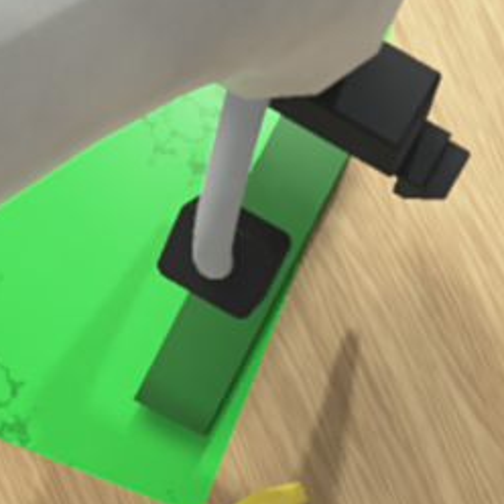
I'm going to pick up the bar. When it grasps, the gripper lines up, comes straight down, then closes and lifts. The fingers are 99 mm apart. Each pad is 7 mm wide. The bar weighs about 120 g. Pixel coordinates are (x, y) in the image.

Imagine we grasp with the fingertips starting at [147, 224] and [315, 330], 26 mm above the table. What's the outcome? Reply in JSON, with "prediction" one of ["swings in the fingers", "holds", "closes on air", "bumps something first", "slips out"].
{"prediction": "closes on air"}
